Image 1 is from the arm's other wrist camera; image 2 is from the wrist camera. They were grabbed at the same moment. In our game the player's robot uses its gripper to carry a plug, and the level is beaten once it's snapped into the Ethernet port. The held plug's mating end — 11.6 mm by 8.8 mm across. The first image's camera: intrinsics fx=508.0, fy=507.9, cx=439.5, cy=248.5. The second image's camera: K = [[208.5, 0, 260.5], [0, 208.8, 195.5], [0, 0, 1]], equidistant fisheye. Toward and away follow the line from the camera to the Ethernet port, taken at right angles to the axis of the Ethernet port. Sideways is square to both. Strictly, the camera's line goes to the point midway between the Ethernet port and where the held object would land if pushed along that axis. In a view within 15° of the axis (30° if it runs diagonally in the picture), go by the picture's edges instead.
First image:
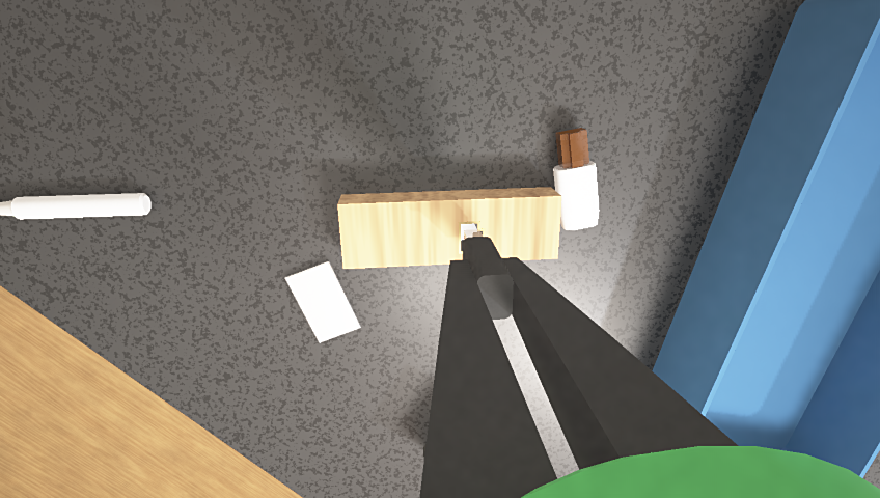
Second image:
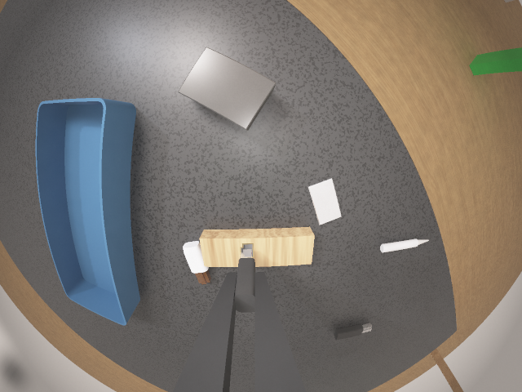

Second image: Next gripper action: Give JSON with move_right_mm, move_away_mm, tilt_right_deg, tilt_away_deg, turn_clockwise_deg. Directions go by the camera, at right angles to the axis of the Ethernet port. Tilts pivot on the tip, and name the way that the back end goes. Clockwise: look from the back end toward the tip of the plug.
{"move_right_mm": 0.0, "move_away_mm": 0.0, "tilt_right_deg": 0, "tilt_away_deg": 0, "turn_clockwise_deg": 0}
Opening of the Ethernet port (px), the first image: (469, 237)
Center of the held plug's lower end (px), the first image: (471, 242)
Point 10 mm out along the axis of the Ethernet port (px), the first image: (472, 245)
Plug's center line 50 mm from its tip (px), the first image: (493, 293)
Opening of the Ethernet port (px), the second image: (248, 250)
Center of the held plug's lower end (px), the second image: (247, 255)
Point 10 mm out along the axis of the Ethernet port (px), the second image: (247, 257)
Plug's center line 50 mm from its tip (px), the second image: (245, 299)
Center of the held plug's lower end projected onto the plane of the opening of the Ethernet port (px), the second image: (248, 250)
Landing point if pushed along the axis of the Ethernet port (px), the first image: (469, 237)
